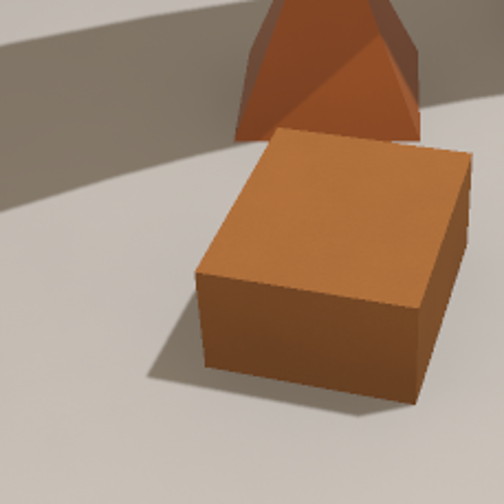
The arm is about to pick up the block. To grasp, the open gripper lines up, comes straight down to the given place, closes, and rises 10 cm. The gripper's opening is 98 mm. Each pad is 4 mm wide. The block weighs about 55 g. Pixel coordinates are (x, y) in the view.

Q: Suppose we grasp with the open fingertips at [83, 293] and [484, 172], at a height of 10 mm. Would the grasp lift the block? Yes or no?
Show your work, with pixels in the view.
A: Way in: clear.
The fingers overlap it by 15 mm from their tips.
They meet a corner or a slope.
That's too steep for friction to hold.
Answer: No
